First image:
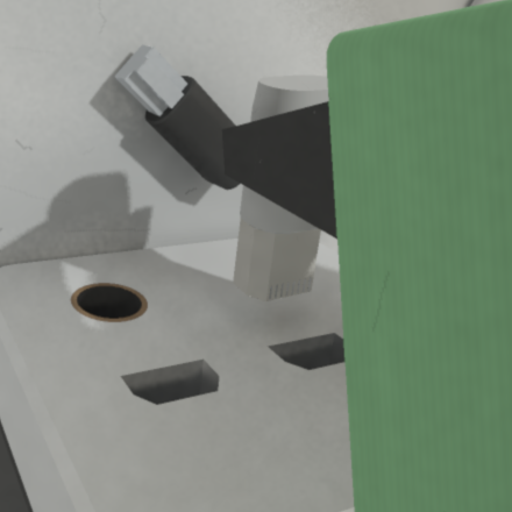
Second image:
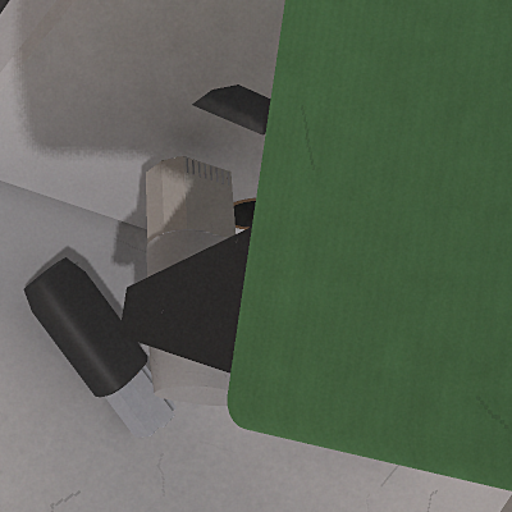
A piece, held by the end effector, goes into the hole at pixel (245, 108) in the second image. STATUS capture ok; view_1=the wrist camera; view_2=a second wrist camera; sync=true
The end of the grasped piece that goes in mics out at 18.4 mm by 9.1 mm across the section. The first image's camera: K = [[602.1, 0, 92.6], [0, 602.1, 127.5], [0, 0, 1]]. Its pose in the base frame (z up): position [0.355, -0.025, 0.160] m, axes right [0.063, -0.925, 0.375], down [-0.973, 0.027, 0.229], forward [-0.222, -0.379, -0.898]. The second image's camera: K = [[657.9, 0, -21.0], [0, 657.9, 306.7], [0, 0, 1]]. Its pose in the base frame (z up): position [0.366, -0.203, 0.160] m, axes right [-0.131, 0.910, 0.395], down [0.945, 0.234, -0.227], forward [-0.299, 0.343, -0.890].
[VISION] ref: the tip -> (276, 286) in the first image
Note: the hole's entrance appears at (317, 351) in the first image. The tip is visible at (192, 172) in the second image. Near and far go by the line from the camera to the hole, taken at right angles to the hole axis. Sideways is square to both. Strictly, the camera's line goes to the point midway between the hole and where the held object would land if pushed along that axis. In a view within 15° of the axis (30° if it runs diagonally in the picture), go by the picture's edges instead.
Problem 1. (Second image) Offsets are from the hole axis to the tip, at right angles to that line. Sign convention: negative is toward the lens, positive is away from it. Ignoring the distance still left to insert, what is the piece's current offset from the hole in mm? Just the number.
11.4
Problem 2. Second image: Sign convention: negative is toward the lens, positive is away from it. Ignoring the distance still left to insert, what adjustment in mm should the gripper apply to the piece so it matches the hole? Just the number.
-11.4
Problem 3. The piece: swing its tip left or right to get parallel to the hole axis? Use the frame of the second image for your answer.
right
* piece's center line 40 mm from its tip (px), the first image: (299, 125)
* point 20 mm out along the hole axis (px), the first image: (331, 266)
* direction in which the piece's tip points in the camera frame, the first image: [-0.03, 0.95, 0.29]
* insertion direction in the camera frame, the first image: [-0.06, 0.97, 0.22]
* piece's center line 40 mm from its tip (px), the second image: (202, 348)
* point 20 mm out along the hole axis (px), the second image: (244, 197)
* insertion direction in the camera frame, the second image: [0.13, -0.95, 0.30]
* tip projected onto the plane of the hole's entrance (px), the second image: (194, 142)
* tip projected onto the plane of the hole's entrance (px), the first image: (272, 315)
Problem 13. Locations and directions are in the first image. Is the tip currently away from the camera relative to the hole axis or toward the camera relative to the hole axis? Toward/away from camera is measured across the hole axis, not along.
away
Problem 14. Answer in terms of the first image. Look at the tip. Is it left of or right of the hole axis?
left
